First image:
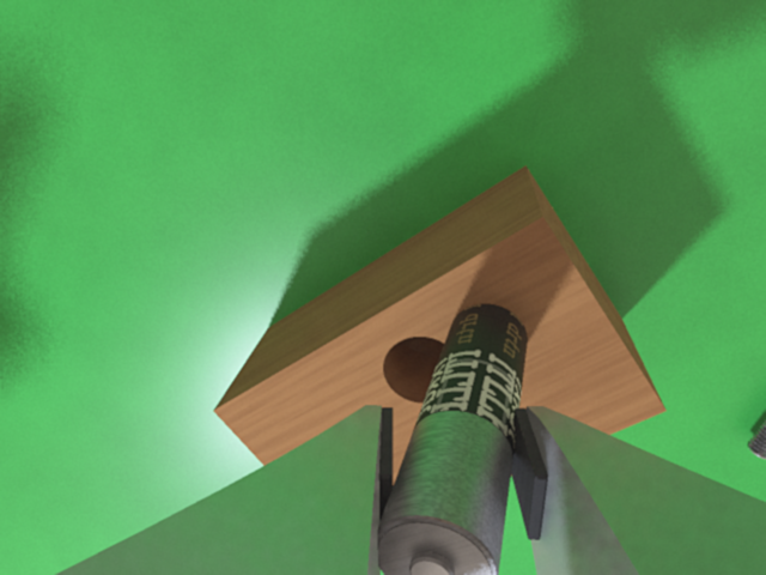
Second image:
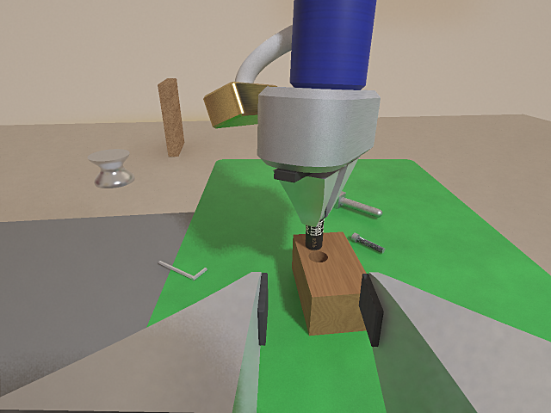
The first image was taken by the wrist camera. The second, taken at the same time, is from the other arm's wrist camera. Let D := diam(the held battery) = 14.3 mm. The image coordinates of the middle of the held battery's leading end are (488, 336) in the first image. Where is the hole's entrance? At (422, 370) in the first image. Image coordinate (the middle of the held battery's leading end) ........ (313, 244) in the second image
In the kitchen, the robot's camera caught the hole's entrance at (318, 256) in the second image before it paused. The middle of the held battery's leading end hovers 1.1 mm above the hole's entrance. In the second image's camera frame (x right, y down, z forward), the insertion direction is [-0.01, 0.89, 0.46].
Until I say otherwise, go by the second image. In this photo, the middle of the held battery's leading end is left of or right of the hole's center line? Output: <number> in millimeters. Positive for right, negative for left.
-4.4

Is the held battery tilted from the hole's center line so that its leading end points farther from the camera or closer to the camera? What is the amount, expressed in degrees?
8 degrees farther

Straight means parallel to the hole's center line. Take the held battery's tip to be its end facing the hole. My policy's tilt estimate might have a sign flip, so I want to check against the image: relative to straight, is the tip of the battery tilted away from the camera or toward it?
The tip is tilted away from the camera.

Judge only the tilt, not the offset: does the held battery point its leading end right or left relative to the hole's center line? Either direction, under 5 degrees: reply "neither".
neither

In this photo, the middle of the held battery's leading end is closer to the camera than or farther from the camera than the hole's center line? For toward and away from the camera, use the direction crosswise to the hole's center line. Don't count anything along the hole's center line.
Farther

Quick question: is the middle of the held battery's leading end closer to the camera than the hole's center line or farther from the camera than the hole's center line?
Farther
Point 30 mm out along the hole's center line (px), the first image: (405, 480)
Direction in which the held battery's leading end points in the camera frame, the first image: [0.28, -0.44, 0.86]
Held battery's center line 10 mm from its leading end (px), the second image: (314, 235)
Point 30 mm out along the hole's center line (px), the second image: (320, 224)
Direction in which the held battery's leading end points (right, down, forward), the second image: [0.03, 0.82, 0.58]
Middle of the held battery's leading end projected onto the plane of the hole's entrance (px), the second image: (313, 246)
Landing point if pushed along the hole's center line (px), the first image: (488, 334)

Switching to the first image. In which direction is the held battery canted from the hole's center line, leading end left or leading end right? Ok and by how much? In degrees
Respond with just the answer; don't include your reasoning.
8 degrees right

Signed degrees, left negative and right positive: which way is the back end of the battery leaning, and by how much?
-8°
